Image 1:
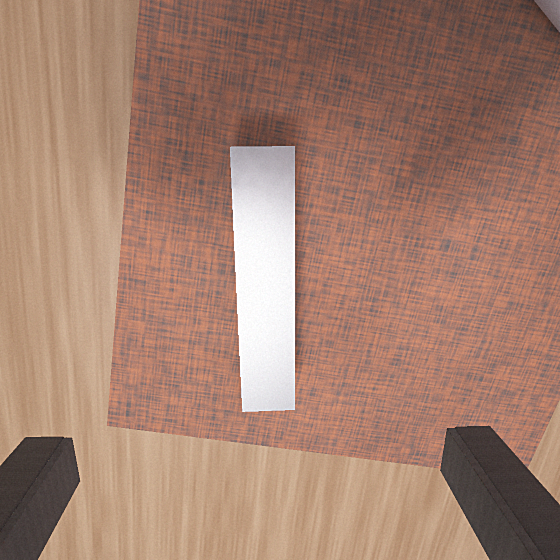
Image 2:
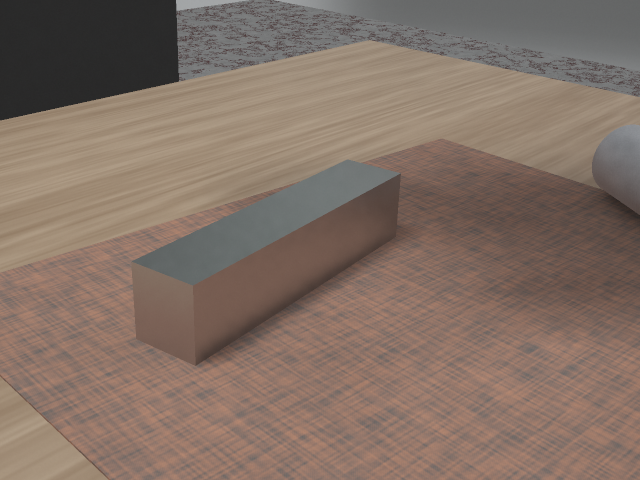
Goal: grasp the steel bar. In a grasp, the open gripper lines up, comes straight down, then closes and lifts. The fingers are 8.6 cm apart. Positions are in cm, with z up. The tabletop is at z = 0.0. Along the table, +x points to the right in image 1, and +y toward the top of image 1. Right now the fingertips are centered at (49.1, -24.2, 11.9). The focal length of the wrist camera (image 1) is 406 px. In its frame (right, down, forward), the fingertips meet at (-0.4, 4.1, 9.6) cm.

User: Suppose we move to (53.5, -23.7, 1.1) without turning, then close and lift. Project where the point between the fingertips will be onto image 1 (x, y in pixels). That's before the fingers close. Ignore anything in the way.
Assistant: (353, 285)

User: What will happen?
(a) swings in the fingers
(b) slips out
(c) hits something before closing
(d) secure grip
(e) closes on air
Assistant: c

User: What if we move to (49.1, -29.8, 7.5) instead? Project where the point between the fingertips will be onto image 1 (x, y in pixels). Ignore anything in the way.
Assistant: (264, 490)

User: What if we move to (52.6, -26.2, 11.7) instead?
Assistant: (400, 508)

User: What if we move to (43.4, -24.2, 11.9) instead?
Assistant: (16, 461)

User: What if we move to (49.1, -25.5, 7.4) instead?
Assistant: (263, 392)
